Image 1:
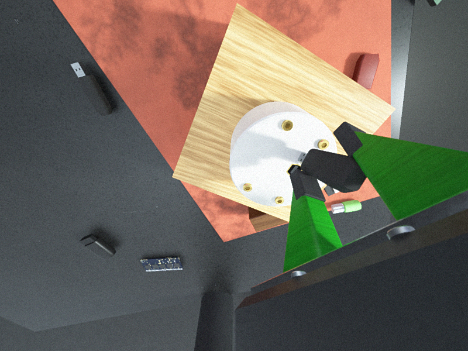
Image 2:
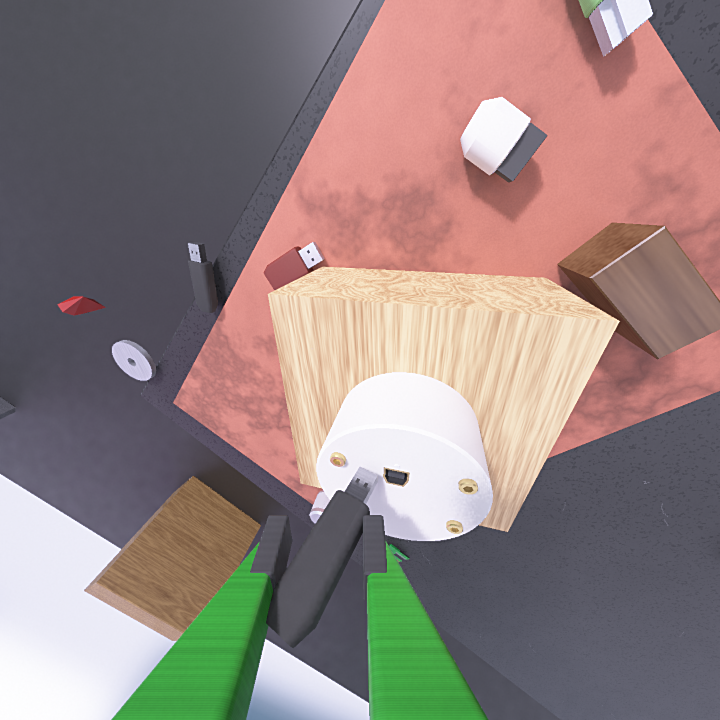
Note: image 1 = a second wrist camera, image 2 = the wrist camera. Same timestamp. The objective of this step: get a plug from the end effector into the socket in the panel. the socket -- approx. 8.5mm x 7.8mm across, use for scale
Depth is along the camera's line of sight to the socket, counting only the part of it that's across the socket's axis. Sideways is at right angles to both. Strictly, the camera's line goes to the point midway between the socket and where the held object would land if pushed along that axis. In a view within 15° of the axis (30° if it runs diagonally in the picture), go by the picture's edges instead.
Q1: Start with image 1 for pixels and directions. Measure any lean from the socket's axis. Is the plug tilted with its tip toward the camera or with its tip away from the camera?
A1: It's tilted 14° with its tip away from the camera.
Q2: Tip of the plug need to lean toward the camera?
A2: Yes
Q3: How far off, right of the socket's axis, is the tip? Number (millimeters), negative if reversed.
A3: 9.1
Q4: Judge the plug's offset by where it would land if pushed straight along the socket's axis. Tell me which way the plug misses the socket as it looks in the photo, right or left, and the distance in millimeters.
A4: Right, 9.1 millimeters
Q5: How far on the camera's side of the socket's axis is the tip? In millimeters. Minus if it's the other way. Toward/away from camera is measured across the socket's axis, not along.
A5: 5.0
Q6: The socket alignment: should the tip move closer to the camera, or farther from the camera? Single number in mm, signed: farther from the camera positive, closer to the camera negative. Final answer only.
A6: 5.0
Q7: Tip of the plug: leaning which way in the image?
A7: Left
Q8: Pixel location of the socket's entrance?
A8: [294, 170]
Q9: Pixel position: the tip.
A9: [304, 158]
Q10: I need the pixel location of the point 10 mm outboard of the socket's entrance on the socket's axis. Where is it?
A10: [299, 178]
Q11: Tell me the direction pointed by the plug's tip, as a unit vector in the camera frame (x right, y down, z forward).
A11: [-0.02, -0.21, 0.98]
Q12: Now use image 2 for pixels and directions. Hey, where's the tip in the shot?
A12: [369, 475]
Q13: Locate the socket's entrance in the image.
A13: [395, 477]
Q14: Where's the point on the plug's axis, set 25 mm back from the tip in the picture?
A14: [333, 538]
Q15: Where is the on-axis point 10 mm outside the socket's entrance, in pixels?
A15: [392, 501]
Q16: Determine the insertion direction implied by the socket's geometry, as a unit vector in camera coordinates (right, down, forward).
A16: [0.24, -0.48, 0.84]
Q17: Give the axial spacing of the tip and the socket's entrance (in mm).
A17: 1.3
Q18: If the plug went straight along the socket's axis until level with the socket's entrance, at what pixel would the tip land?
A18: [369, 472]
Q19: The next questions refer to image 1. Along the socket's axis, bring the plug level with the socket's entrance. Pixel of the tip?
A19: [303, 157]
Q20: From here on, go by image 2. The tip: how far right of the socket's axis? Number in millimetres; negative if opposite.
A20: -10.4
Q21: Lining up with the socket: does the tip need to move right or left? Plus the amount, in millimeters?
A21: 10.4 mm right
